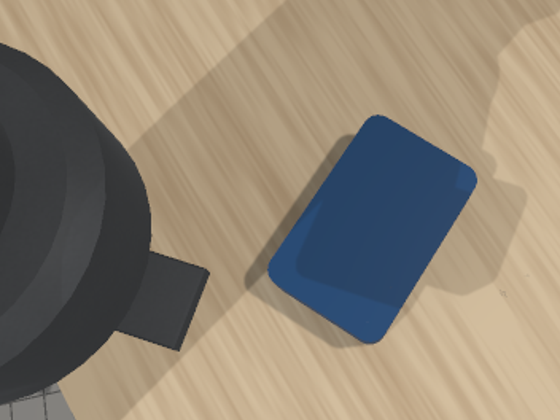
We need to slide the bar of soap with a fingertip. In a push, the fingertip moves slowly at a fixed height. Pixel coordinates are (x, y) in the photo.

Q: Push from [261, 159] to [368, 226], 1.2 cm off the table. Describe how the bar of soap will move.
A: It slides along with almost no turn.
